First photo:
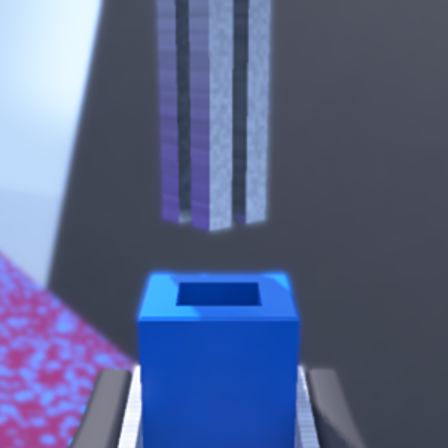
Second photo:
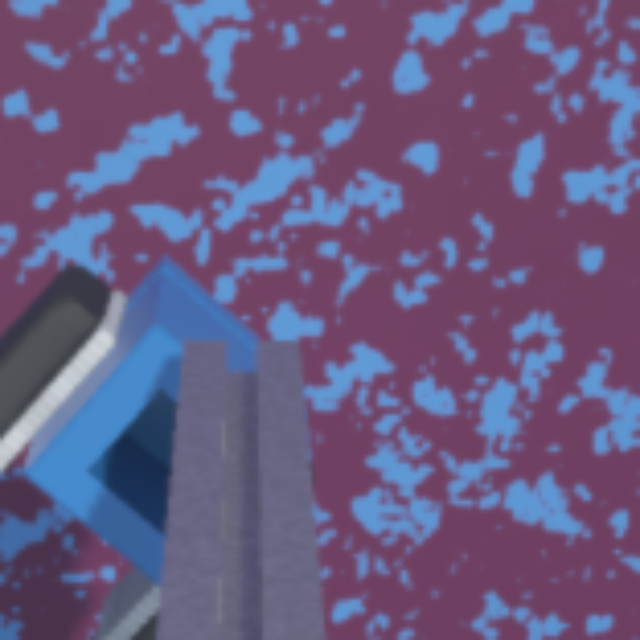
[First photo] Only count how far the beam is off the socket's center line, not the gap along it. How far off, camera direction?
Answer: 11 mm too far from the camera.
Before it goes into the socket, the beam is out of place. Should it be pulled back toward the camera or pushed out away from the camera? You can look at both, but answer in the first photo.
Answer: Pulled back
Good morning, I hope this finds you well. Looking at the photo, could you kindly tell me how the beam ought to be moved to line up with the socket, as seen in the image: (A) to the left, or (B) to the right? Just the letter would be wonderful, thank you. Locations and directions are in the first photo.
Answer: B
